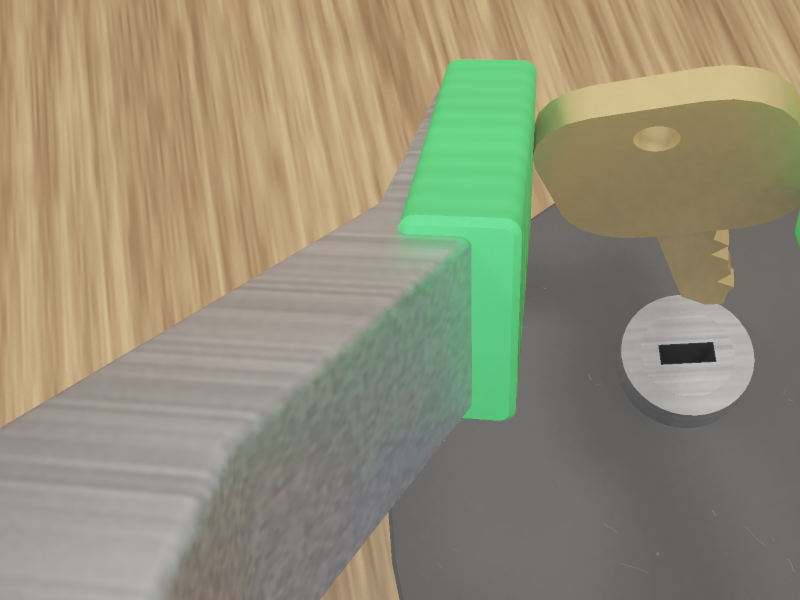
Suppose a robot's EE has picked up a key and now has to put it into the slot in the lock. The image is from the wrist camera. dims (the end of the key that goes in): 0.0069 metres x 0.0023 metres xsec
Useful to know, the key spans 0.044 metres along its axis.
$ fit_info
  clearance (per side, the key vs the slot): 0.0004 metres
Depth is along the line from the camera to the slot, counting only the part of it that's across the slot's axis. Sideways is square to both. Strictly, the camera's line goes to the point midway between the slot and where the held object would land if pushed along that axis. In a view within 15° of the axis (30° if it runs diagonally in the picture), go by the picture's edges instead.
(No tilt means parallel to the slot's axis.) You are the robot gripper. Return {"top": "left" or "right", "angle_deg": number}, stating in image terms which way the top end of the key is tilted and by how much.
{"top": "left", "angle_deg": 15}

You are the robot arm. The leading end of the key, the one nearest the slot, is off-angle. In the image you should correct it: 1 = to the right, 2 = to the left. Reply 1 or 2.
2

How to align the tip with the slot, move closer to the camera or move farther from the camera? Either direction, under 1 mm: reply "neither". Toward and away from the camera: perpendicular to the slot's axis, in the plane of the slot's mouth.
neither

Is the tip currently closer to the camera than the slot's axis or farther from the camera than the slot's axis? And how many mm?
farther, 0.1 mm

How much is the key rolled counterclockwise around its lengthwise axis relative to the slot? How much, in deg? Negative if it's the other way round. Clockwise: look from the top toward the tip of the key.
-7

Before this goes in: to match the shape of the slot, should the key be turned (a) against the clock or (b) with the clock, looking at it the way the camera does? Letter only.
a
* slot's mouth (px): (687, 353)
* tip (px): (714, 295)
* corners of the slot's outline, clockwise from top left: (658, 345), (713, 342), (716, 362), (660, 364)
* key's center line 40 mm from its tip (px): (655, 118)
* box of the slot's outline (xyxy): [658, 342, 716, 364]
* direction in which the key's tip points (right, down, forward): [0.41, 0.38, 0.83]
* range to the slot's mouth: 13.8 cm
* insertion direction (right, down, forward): [0.12, 0.41, 0.90]

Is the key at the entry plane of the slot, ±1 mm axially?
no
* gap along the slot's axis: 19.7 mm
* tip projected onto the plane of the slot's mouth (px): (688, 353)
